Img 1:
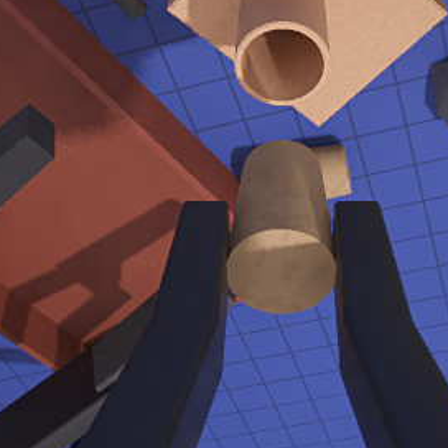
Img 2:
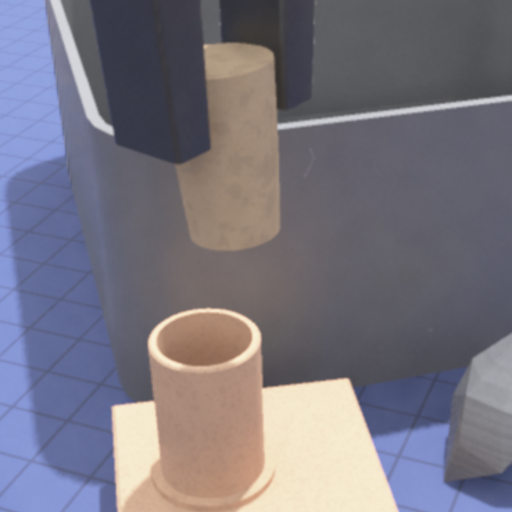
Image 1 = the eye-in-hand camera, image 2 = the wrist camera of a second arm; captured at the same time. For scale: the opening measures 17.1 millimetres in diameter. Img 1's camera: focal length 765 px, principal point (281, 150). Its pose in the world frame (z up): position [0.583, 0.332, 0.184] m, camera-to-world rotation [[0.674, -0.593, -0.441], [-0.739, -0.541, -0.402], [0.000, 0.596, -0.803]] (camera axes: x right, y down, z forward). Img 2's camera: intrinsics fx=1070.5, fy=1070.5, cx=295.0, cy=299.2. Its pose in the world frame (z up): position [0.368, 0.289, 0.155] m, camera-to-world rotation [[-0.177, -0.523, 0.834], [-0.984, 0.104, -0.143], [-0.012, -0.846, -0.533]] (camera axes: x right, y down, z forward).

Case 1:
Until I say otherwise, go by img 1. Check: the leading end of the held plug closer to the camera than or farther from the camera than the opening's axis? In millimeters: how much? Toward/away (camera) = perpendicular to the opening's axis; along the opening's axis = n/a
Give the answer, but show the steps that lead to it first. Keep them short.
Img 1: tip at (282, 172), opening at (282, 66)
Img 2: tip at (235, 229), opening at (204, 338)
Let g be the gap along the axis, d the offset away from img 1's camera, and s the offset to the right in img 1
s ≈ -0.1 mm
In img 1 it looks 19.6 mm out along the axis: 0.5 g + 0.86 d = 19.6
In img 2 it looks 16.9 mm out along the axis: 0.83 g - 0.39 d + 0.41 s = 16.9
Solving: g = 24.4 mm, d = 8.6 mm
So: farther, 8.6 mm

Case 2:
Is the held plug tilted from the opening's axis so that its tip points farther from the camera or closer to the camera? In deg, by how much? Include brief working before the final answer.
If it were straight, the held plug would be seen about 38° from end-on
It's seen about 34° from end-on
Its tail end leans 38 - 34 = 4° closer to the camera, so its tip points farther from the camera
So: farther, 4°
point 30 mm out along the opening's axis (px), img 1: (282, 154)
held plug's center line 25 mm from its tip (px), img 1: (281, 261)
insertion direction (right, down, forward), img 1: [0.00, -0.60, 0.80]
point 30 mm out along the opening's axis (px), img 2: (193, 184)
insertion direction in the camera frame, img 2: [0.01, 0.85, 0.53]
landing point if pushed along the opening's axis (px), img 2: (241, 354)
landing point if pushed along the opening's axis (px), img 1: (282, 101)
